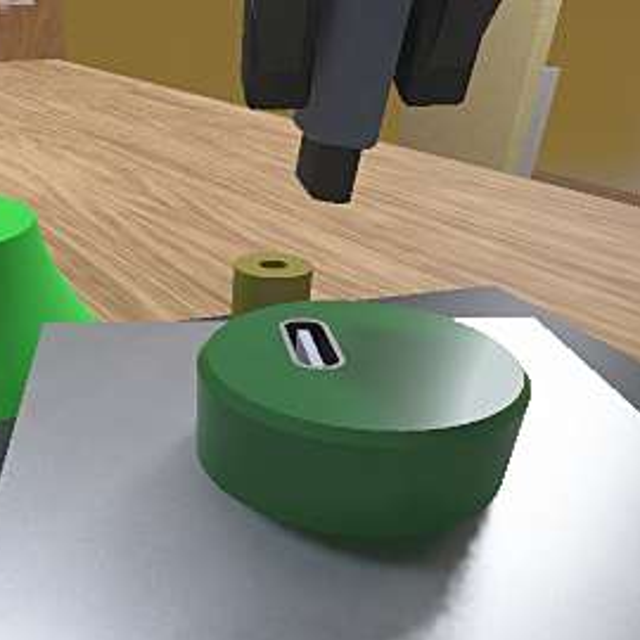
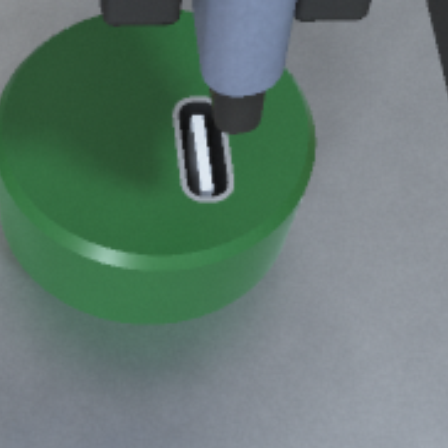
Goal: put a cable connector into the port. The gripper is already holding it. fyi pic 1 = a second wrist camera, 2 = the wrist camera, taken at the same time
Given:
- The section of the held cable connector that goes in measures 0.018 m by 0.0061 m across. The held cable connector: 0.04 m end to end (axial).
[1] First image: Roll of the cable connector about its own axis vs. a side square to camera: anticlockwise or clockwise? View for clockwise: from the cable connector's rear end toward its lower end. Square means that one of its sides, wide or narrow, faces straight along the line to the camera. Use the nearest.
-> anticlockwise

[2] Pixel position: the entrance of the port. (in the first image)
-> (310, 342)

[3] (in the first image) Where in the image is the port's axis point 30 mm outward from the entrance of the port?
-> (335, 126)

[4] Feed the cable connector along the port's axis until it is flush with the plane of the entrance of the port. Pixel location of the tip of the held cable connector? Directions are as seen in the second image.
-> (204, 190)

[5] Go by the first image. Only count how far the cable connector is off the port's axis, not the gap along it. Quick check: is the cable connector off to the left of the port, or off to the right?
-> It's off to the left.

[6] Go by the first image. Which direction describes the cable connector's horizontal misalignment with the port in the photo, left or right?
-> Left

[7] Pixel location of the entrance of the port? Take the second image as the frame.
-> (203, 148)

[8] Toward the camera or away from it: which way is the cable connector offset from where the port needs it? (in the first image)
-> Away

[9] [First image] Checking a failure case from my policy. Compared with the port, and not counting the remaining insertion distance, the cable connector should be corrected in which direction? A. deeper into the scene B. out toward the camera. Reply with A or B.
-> B

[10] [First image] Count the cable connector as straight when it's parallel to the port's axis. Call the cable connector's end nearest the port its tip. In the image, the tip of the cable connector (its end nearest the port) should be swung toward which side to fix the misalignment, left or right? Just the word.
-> right

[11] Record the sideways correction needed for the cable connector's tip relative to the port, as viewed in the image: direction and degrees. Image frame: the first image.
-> Right, 6.2°

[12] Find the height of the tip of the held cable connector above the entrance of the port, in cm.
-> 2.08 cm

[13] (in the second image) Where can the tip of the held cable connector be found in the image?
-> (231, 79)

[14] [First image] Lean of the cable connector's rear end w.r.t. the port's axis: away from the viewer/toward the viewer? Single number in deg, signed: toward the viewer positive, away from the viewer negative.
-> -1.4

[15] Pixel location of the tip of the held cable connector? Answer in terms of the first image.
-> (320, 188)

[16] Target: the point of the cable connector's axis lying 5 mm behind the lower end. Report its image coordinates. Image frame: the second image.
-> (234, 46)

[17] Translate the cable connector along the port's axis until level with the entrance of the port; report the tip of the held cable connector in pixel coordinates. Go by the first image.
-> (305, 323)

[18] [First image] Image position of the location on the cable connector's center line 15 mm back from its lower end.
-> (345, 69)
